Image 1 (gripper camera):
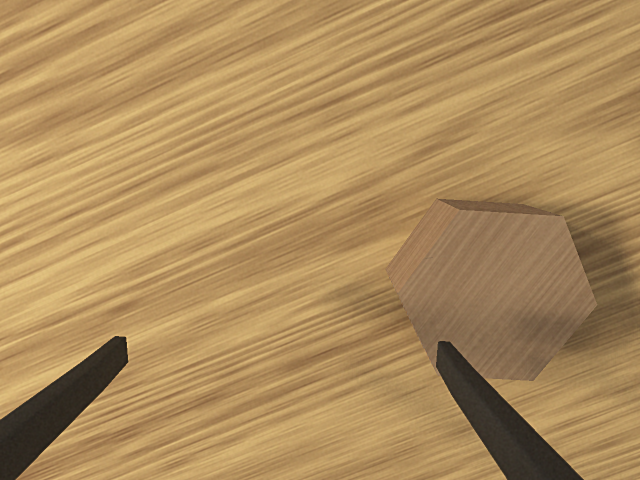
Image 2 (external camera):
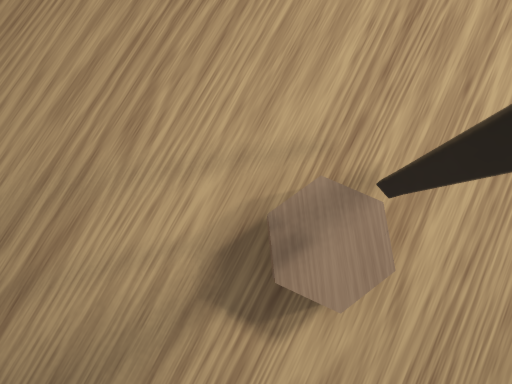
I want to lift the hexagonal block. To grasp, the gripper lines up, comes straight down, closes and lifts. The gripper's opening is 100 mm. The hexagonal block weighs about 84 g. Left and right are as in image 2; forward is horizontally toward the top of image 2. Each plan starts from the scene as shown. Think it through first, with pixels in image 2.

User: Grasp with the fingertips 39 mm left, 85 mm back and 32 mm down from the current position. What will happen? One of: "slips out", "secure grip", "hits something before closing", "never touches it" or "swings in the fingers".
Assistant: Open fingertips: (304, 353) and (437, 237)
Their height above the table: 36 mm
Way in: clear.
Between the pads: nothing. They close 2 mm short of it.
Answer: never touches it

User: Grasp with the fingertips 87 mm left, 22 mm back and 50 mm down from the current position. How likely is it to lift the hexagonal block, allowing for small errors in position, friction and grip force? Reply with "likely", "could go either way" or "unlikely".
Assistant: Open fingertips: (221, 236) and (339, 143)
Their height above the table: 18 mm
Way in: clear.
Between the pads: nothing. They close 3 mm to the side of it.
Answer: unlikely

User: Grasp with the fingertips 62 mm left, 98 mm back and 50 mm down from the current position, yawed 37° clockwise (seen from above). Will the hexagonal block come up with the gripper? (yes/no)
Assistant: Open fingertips: (243, 312) and (407, 310)
Their height above the table: 18 mm
Way in: clear.
The fingers overlap it by 16 mm from their tips.
They only catch its edge, so the first finger pushes it aside.
Answer: no
